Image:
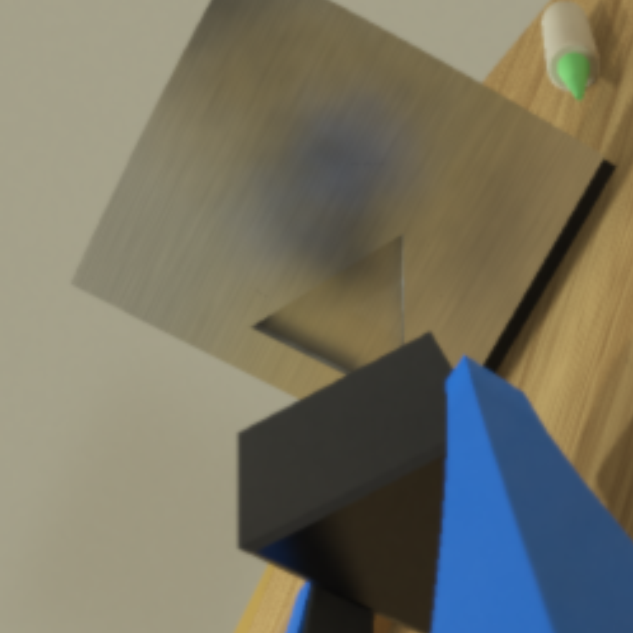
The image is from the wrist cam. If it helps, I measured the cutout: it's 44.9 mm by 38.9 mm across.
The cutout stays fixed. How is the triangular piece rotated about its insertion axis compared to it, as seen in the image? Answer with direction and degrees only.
clockwise 4.2 degrees
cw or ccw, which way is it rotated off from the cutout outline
cw
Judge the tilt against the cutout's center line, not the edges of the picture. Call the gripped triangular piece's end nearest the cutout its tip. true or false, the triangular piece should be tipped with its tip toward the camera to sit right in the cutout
false
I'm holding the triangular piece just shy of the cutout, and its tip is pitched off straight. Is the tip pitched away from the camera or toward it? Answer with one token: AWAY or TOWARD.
TOWARD
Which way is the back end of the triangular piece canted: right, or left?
It's canted right.
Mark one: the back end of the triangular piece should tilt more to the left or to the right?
left
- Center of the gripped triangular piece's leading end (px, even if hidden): [361, 430]
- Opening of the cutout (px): [353, 323]
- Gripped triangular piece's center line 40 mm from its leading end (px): [392, 537]
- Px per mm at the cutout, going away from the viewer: 3.8
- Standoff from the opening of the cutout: 73.6 mm
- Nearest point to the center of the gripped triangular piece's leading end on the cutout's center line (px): [362, 428]
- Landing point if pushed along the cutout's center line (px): [352, 324]
